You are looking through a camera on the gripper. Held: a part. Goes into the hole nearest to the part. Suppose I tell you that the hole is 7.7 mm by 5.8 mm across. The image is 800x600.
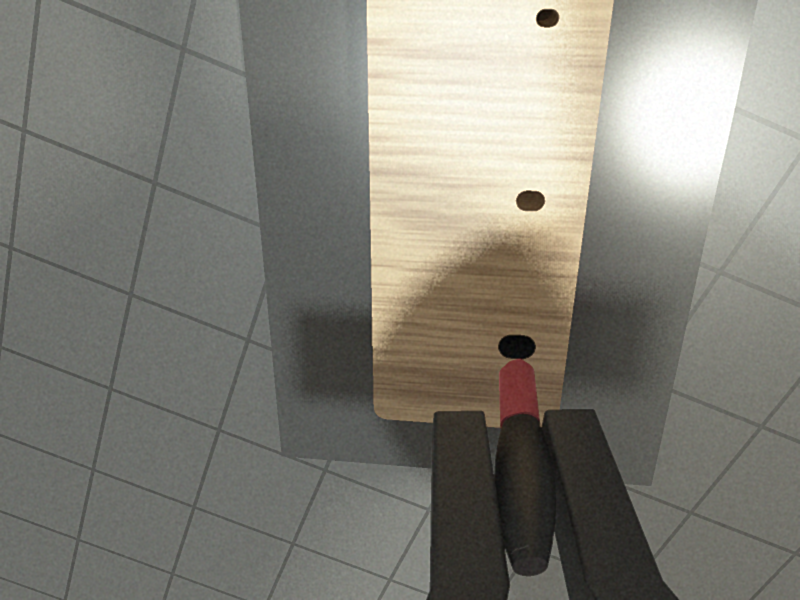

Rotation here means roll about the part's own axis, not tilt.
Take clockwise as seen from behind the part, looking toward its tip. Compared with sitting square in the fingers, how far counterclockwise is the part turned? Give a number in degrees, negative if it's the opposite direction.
+21.2
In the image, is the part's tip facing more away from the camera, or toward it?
Away
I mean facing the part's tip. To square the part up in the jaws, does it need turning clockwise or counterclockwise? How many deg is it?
Counterclockwise, 21.2°
